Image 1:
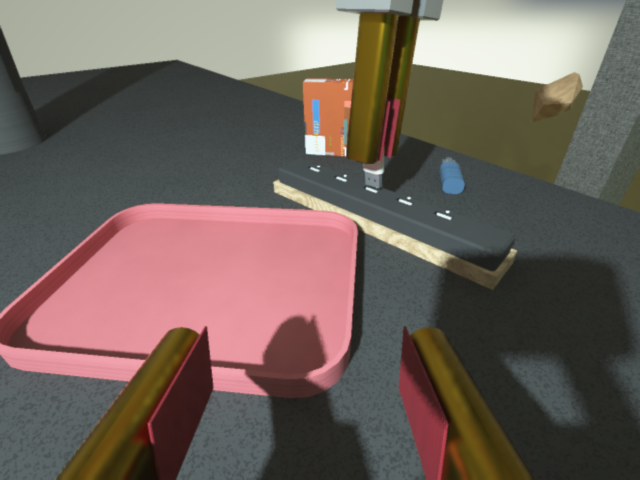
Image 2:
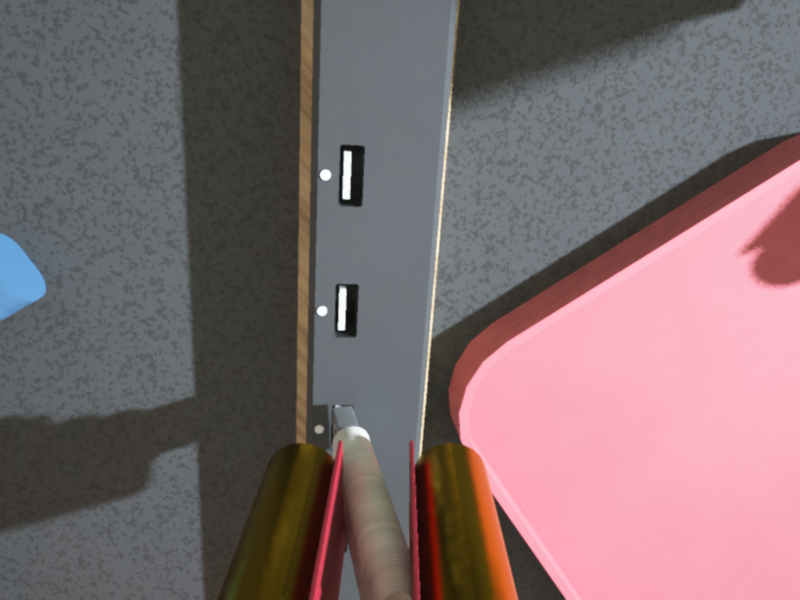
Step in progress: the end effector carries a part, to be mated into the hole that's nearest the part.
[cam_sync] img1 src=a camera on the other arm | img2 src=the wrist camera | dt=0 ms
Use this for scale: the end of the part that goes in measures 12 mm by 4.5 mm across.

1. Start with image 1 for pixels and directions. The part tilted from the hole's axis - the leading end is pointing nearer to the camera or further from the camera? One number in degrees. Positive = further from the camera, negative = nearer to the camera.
6
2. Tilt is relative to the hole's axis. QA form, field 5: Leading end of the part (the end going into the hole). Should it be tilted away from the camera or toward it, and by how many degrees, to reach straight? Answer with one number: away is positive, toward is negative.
-6°
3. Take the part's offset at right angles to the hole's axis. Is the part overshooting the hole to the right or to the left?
right
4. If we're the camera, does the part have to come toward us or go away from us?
away from us
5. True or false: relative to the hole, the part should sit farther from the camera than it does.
True
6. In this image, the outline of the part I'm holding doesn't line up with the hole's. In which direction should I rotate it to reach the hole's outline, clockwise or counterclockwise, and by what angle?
Clockwise, 4°.
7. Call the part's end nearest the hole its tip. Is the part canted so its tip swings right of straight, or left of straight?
Right
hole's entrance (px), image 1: (371, 189)
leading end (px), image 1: (373, 185)
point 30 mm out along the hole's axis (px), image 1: (373, 150)
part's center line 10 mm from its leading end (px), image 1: (373, 173)
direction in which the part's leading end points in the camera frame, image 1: [0.10, 0.76, 0.64]
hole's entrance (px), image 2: (341, 428)
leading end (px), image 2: (342, 429)
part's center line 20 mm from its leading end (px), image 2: (357, 481)
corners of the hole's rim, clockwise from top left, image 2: (331, 404), (353, 404), (351, 451), (330, 452)
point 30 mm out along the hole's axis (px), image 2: (345, 510)
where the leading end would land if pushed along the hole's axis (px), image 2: (342, 421)
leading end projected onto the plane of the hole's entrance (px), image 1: (373, 189)
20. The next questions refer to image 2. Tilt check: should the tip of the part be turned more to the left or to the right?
right
